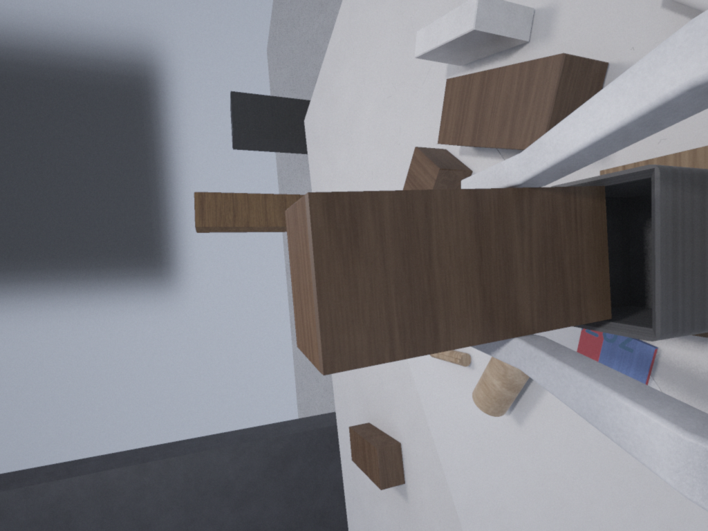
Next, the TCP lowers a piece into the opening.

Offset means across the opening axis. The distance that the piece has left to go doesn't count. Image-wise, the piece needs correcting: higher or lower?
Lower
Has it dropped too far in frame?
No
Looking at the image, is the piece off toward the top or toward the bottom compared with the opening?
It's off toward the top of the image.
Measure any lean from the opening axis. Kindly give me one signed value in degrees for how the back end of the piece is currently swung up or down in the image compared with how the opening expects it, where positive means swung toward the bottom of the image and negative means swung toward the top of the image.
+3°
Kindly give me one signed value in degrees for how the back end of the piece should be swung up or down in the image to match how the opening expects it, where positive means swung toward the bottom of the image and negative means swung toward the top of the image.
-3°
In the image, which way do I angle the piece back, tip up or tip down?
Tip down
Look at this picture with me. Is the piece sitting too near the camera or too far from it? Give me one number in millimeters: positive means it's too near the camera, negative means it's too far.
-8 mm
